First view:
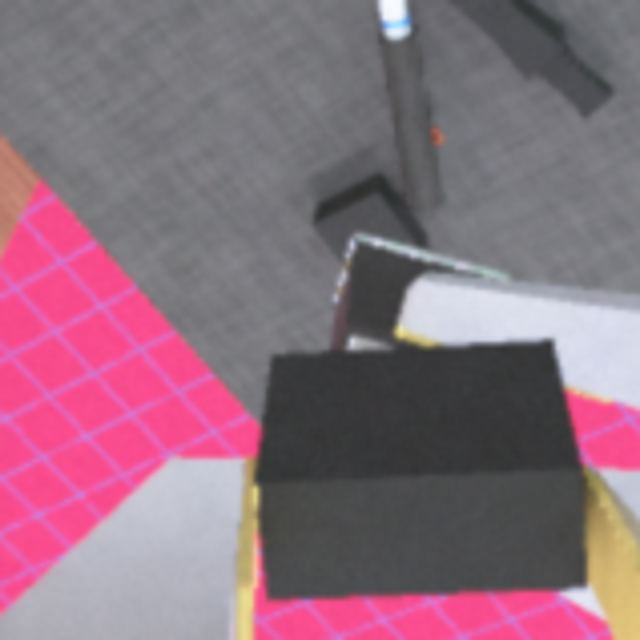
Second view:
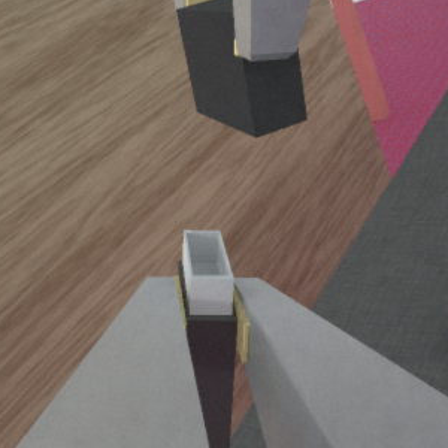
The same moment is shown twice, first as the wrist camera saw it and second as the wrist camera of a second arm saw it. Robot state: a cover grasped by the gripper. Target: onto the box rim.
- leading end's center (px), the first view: x=415, y=398
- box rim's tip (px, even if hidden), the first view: x=440, y=414
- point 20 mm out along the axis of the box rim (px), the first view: x=447, y=462
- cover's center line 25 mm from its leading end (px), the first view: x=420, y=535
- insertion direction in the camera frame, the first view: [0.09, -0.12, 0.99]
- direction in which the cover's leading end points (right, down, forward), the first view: [0.09, -0.35, 0.93]
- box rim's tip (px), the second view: x=206, y=252
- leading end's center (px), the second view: x=247, y=116
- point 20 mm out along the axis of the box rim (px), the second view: x=210, y=170
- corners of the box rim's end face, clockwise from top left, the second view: x=183, y=230, x=219, y=230, x=234, y=279, x=190, y=279
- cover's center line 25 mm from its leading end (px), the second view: x=228, y=4
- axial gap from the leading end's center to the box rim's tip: 31 mm
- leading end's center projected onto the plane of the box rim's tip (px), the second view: x=239, y=241
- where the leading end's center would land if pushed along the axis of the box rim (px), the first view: x=409, y=334

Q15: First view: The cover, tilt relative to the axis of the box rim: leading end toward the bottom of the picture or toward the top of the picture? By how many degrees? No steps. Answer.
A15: up, 14°

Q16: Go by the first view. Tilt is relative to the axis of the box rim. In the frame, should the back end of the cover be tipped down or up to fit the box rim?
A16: up

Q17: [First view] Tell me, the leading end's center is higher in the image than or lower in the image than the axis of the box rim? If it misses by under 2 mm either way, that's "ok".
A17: higher

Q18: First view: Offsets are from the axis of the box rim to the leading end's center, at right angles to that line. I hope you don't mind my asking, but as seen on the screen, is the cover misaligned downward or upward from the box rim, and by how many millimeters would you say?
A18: Upward, 10 mm

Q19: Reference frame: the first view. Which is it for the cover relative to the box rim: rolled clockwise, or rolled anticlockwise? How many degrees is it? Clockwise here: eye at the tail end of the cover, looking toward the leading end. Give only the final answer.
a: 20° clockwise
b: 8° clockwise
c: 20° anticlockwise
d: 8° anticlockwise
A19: c

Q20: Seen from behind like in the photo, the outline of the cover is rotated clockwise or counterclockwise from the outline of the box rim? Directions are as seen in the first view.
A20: counterclockwise

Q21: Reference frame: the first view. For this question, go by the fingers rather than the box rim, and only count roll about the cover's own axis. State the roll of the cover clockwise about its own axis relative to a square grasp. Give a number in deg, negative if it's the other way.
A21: -7

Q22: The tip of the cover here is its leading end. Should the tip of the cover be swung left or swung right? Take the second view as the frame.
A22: It should be swung left.

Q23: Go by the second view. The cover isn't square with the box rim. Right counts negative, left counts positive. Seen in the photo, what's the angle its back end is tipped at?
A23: 13°
